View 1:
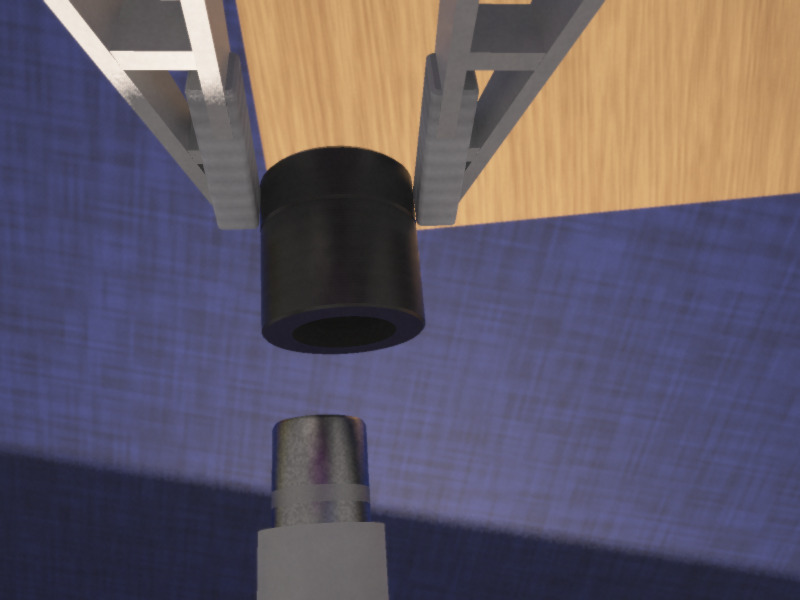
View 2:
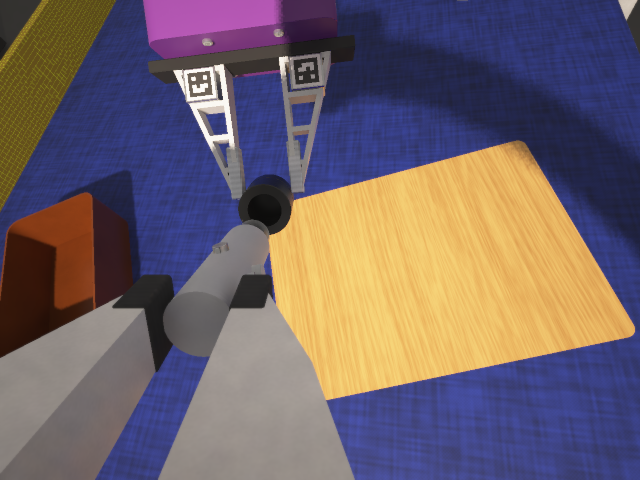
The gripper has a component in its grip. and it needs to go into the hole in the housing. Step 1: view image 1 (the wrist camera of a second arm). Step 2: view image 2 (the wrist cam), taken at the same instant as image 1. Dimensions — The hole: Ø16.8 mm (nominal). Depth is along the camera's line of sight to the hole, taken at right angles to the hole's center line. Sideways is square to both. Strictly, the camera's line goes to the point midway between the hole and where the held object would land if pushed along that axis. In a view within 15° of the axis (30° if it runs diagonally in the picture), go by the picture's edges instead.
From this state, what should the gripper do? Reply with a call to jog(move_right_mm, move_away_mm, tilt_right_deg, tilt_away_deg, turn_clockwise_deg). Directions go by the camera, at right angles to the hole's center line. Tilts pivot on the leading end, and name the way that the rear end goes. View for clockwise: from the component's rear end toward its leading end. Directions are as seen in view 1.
jog(4.7, -7.7, 1, 3, 0)
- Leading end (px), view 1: (319, 424)
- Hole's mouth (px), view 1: (344, 332)
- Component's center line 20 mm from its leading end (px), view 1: (322, 554)
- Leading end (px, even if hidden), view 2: (253, 235)
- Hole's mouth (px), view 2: (264, 210)
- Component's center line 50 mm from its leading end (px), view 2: (227, 278)
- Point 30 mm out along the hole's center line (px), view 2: (255, 230)
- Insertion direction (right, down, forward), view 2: [0.00, -0.35, 0.94]
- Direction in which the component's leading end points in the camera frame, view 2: [0.02, -0.30, 0.95]
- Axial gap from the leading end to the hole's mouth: 13.2 mm
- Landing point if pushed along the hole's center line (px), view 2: (257, 226)
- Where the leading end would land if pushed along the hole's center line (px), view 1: (316, 347)
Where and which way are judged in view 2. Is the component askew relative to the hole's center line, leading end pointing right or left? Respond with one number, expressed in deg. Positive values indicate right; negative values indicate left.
2
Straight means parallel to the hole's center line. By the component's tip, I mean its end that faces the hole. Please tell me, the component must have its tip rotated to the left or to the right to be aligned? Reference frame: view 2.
To the left.
